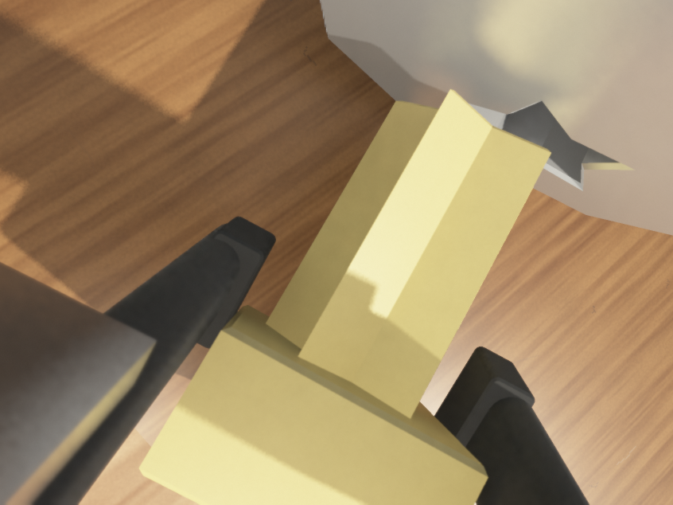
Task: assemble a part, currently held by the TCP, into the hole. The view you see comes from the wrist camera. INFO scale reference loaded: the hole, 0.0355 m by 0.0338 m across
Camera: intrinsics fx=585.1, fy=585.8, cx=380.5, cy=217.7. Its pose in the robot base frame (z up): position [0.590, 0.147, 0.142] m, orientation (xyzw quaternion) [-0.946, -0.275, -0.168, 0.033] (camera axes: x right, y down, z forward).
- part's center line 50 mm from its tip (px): (354, 354)
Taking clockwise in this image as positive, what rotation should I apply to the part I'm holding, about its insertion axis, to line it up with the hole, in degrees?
+12°
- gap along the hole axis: 5.7 mm
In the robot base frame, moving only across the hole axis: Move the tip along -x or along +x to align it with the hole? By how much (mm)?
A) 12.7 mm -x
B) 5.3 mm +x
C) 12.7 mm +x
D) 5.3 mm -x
C
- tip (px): (475, 136)
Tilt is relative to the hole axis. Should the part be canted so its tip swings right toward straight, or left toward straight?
Left
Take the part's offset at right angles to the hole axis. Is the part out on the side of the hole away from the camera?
No
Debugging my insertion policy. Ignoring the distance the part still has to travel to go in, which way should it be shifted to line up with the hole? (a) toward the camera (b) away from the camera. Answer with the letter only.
b
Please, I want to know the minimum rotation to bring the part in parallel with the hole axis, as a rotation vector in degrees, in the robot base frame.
[0, 0, 2]
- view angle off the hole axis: 69 degrees
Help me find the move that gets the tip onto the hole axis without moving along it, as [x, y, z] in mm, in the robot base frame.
[12.7, 0.7, 1.0]
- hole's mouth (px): (536, 144)
